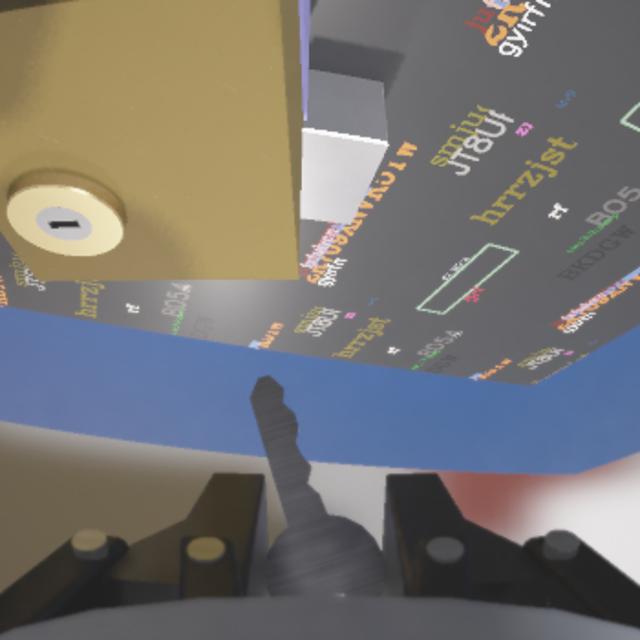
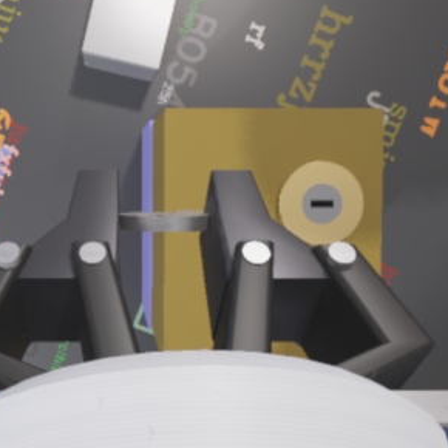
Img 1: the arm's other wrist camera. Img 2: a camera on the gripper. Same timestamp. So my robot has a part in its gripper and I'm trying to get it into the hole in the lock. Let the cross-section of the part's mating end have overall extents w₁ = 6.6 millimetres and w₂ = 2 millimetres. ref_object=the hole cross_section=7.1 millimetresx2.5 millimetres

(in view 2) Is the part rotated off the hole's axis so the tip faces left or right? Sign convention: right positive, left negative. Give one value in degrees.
17.8

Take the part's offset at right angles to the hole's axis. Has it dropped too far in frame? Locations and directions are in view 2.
Yes

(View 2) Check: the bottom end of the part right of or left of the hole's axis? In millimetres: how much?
Left, 44.5 mm

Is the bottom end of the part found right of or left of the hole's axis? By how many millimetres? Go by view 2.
Left, 44.5 mm

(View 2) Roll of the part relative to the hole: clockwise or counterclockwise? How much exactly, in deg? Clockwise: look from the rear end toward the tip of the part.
0.0°

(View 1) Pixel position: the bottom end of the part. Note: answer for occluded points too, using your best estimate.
x=264, y=378

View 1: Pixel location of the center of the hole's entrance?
x=64, y=224

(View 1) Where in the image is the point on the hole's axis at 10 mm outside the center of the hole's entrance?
x=53, y=265

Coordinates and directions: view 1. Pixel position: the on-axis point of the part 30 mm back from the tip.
x=317, y=547

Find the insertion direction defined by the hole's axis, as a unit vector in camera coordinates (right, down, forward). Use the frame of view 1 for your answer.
[0.00, -0.89, 0.46]

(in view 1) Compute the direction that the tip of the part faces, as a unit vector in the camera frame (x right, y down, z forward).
[-0.31, -0.85, 0.43]

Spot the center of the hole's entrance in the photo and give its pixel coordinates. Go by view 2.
x=322, y=203

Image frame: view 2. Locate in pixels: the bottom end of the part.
x=193, y=214

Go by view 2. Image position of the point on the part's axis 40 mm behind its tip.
x=157, y=222

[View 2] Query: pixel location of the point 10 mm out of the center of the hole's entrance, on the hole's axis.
x=333, y=205

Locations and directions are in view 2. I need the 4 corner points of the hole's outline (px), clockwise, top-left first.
x=310, y=199, x=333, y=199, x=333, y=207, x=310, y=207

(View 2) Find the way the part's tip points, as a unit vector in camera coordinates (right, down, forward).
[0.31, -0.04, 0.95]

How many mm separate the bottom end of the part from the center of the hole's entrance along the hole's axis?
33.8 mm

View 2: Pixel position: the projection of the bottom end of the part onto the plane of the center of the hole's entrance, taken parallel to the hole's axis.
x=178, y=207

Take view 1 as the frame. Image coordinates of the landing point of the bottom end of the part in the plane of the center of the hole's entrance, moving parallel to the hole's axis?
x=272, y=215

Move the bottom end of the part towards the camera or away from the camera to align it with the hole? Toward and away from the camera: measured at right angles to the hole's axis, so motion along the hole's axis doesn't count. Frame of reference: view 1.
Away

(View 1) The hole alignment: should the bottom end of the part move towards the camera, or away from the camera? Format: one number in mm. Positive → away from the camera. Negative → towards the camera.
15.1
